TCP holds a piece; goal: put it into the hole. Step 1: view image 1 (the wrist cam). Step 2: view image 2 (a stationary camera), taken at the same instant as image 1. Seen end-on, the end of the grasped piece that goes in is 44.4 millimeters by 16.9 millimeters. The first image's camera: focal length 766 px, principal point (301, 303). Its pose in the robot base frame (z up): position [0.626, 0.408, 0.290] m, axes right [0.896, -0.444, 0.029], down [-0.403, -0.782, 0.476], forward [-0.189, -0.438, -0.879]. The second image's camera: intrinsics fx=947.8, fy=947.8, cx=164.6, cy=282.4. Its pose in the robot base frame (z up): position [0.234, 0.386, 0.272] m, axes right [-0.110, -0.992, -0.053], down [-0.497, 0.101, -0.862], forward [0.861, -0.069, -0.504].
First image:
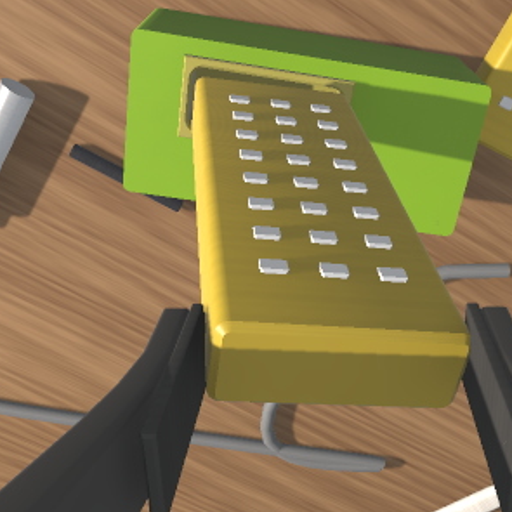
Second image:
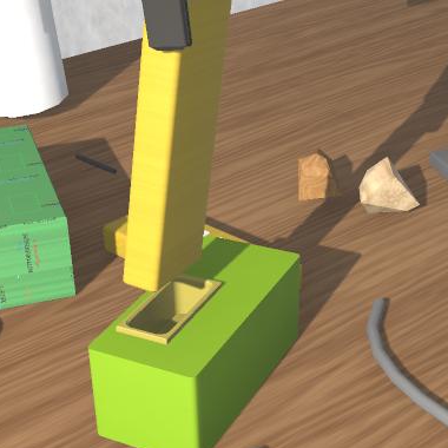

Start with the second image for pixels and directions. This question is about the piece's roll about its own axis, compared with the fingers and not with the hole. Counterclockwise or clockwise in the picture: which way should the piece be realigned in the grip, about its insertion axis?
counterclockwise
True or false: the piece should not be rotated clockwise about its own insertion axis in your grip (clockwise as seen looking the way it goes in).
True
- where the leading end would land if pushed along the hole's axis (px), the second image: (164, 300)
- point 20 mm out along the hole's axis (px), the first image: (264, 127)
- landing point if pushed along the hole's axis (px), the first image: (269, 99)
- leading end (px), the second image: (162, 271)
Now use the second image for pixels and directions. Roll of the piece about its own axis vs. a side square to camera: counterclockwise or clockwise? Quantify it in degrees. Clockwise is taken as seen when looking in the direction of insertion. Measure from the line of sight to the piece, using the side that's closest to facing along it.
clockwise, 27°
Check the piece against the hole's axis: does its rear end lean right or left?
right
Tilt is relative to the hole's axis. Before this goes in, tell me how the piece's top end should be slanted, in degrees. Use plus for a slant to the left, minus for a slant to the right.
+8°
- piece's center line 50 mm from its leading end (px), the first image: (290, 187)
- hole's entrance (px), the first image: (265, 110)
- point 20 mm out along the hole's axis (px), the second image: (168, 264)
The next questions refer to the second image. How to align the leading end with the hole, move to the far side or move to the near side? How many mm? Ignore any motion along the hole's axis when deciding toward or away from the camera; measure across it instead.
near side, 2.7 mm
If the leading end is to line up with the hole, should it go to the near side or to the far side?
near side
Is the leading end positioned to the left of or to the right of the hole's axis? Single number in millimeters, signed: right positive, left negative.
-2.6
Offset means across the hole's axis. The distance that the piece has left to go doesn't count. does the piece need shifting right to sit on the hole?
yes
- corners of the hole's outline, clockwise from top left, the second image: (124, 324), (176, 274), (213, 283), (164, 334)
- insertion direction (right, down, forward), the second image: [0.05, 0.86, 0.50]
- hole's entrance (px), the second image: (170, 303)
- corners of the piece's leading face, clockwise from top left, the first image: (200, 79), (342, 96), (333, 141), (195, 127)
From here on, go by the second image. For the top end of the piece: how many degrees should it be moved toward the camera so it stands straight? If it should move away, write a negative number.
+3°
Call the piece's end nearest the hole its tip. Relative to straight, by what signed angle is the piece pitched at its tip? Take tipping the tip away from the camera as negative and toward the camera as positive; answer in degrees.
+3°
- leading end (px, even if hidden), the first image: (269, 111)
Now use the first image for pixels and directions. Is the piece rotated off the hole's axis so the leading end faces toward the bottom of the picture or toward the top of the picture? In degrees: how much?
up, 7°
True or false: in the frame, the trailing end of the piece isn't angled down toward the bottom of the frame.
False
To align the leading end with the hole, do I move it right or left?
left
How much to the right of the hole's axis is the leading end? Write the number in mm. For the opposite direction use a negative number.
1.5
